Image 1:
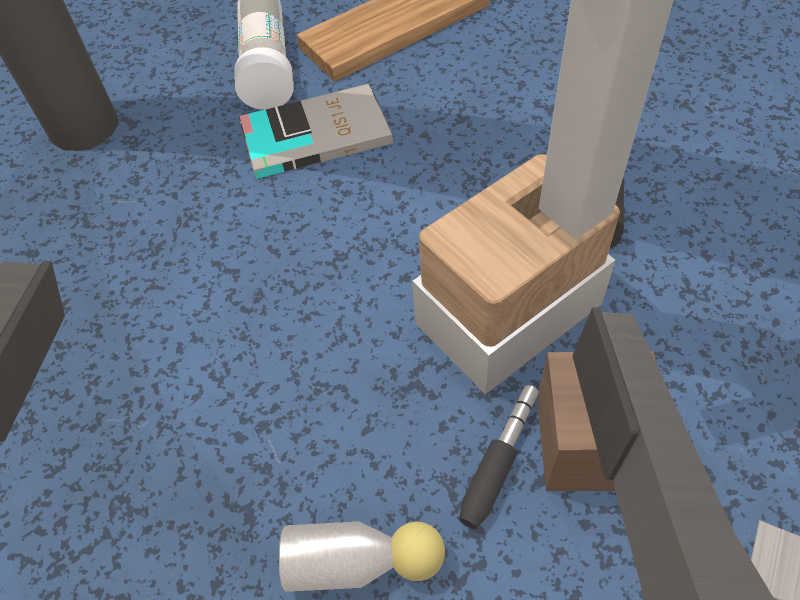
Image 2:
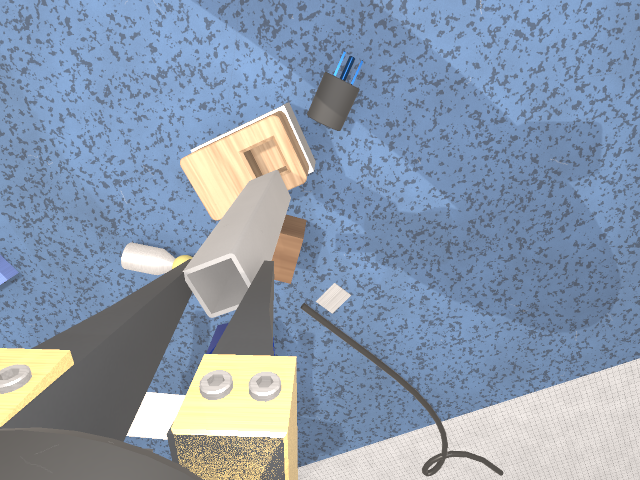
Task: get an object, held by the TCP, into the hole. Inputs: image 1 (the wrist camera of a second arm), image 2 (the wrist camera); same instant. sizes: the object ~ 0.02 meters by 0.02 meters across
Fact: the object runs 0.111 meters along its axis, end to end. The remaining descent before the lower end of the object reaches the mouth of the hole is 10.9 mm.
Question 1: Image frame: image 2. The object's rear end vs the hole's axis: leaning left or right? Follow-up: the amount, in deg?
0°
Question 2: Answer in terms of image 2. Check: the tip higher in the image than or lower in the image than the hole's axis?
Lower
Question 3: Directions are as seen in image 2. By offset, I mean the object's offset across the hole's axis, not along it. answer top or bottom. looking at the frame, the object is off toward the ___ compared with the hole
bottom
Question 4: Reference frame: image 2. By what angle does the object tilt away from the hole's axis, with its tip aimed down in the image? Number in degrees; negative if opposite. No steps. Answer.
-1
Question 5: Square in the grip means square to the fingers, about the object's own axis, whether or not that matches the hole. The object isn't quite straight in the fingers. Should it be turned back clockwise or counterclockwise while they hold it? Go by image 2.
It should be turned back clockwise, 24 degrees.
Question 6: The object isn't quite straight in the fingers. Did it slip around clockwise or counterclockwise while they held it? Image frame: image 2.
It slipped around counterclockwise, 24 degrees.
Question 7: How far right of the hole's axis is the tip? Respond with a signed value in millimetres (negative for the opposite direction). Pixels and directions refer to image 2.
4
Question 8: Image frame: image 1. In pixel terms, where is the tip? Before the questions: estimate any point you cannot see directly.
(575, 210)
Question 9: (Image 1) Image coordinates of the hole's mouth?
(548, 203)
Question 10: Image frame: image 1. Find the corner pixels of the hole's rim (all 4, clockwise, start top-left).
(511, 201), (548, 177), (585, 205), (548, 231)
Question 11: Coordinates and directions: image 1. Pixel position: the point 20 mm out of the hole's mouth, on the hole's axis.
(554, 167)
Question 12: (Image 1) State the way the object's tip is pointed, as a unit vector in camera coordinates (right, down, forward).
[0.06, 0.56, 0.83]
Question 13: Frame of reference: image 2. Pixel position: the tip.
(269, 190)
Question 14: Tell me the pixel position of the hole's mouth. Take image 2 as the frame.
(265, 162)
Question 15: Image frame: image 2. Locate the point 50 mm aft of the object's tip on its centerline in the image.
(254, 220)
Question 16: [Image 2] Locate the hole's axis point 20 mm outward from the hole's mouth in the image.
(259, 169)
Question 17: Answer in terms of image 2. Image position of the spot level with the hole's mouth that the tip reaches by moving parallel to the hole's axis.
(272, 185)
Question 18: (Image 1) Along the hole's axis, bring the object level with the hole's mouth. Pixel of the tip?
(571, 229)
